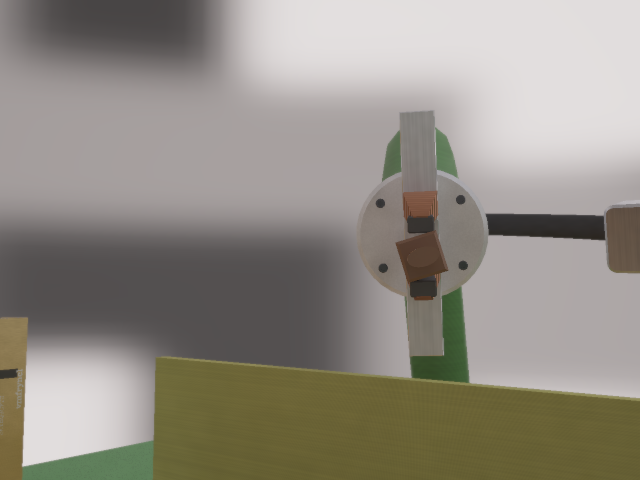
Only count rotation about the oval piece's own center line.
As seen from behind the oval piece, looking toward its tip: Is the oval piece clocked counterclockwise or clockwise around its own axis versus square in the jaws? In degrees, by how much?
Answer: Clockwise, 15.0 deg

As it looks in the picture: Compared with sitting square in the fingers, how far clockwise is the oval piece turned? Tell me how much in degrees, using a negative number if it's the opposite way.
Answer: -15.0
